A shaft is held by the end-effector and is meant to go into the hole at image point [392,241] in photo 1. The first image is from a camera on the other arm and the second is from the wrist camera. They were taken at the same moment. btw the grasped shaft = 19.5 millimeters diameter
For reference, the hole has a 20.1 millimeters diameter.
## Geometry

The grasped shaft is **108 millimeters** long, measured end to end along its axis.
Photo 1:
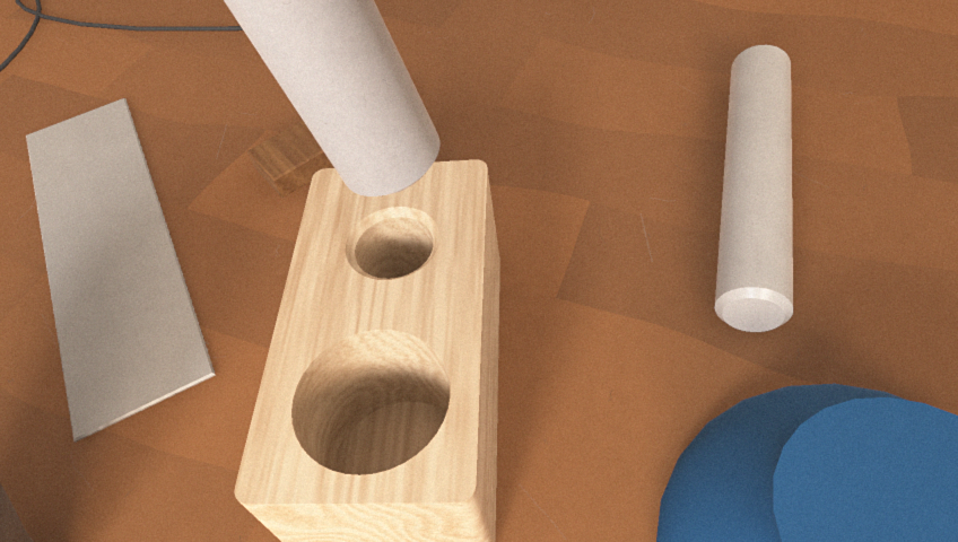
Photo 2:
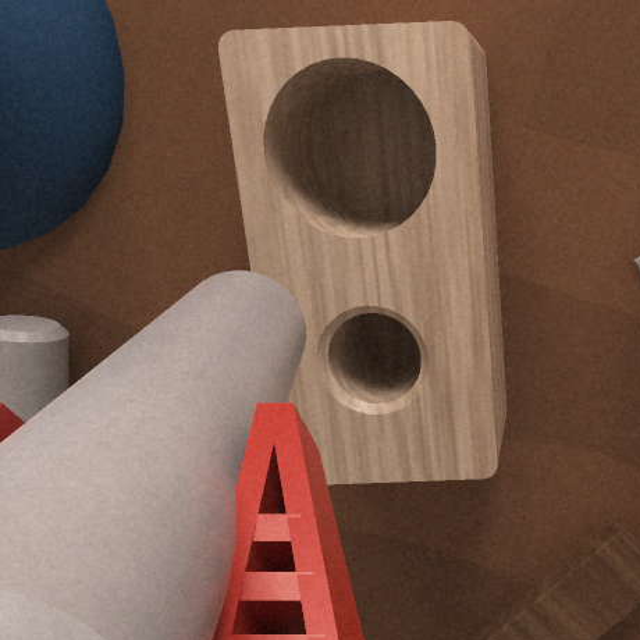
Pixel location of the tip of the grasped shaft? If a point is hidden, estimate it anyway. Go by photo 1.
(394, 164)
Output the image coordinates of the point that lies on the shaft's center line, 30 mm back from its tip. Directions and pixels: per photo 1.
(318, 29)
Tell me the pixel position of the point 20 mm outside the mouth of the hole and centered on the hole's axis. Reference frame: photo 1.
(374, 185)
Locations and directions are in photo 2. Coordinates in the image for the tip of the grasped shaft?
(245, 329)
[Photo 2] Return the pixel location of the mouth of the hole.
(372, 361)
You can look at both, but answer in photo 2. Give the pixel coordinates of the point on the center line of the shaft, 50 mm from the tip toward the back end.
(183, 419)
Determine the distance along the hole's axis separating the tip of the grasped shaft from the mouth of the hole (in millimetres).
41.1 mm
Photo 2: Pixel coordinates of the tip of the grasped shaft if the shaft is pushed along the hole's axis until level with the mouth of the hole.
(312, 287)
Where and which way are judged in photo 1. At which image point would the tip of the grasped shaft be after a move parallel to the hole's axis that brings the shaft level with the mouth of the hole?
(430, 292)
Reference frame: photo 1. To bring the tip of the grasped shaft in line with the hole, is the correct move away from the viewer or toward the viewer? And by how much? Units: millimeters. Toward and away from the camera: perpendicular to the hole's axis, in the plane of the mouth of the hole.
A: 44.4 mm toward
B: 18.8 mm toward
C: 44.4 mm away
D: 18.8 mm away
D
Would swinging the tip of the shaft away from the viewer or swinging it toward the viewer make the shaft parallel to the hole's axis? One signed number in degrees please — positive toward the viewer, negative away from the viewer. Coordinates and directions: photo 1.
-4
